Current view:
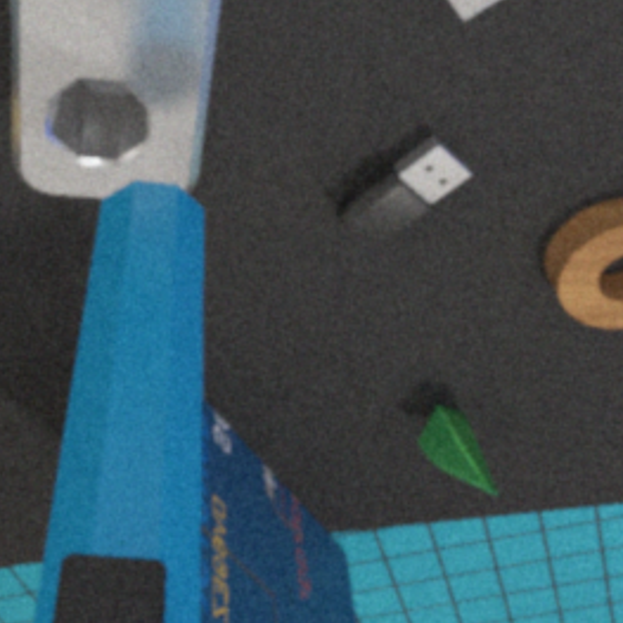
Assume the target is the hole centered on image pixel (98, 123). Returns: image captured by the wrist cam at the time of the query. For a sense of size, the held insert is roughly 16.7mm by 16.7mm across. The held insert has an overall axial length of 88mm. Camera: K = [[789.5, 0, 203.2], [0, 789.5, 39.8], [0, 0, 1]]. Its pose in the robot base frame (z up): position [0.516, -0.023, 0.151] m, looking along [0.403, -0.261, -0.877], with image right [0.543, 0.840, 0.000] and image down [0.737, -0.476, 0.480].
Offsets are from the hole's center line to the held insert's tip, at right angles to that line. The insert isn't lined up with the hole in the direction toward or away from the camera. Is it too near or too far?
Too far

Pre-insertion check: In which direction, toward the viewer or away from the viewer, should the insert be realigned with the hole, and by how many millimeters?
Toward the viewer, 1.4 mm

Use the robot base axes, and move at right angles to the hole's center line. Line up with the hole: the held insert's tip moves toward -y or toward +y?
-y

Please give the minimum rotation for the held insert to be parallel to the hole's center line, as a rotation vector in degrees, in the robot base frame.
[-2, -3, 0]

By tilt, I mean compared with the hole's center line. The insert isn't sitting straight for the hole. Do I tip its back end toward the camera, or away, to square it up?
Toward

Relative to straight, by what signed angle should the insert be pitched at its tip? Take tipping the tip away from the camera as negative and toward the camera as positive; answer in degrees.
-4°

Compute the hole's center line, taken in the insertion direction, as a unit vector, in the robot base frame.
[0.00, 0.00, -1.00]

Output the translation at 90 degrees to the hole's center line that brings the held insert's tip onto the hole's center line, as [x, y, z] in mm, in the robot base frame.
[-8.9, -7.7, 0.0]
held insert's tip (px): [151, 219]
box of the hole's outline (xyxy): [49, 80, 147, 162]
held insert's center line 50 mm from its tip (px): [123, 541]
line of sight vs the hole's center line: 35°
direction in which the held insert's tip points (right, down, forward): [0.01, -0.54, 0.84]
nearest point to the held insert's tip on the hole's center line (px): [81, 203]
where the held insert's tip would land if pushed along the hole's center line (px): [158, 137]
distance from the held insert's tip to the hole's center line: 0.0118 m
